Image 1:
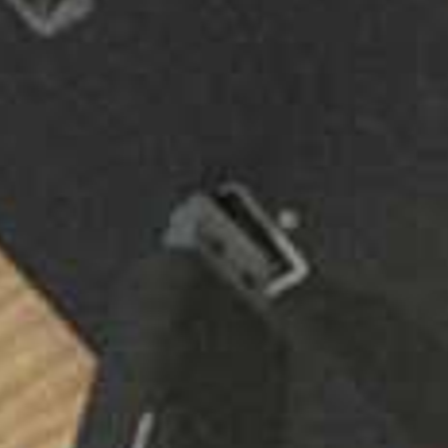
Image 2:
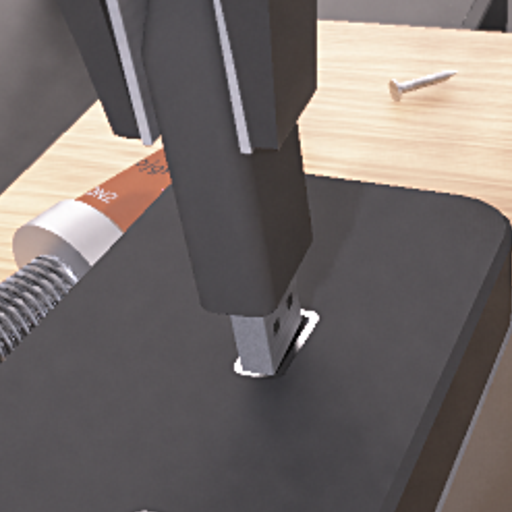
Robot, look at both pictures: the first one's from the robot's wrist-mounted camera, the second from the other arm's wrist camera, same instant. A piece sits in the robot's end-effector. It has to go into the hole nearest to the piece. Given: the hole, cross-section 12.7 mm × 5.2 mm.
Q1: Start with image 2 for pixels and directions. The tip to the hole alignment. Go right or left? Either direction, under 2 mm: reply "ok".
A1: ok
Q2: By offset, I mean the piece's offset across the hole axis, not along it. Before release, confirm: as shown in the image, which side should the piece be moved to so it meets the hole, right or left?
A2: Right
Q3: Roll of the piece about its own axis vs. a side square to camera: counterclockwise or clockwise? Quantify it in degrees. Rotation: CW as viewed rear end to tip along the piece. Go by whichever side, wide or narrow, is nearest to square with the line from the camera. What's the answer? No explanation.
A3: 26° clockwise
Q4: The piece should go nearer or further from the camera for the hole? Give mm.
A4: Further, 3.0 mm.
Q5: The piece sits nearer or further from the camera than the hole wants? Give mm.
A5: Nearer, 3.0 mm.
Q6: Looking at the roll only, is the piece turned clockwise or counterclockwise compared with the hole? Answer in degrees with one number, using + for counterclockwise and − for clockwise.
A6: 5
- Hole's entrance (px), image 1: (247, 240)
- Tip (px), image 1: (223, 237)
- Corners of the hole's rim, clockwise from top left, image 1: (195, 210), (234, 188), (299, 269), (260, 289)
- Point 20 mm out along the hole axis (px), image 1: (226, 381)
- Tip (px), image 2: (272, 345)
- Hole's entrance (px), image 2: (277, 341)
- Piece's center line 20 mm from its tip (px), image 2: (249, 218)
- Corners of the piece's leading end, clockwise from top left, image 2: (271, 316), (302, 319), (274, 376), (241, 372)
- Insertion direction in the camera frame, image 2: [0.03, 0.73, 0.68]
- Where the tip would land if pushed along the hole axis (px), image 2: (274, 356)
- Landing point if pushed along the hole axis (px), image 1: (225, 225)
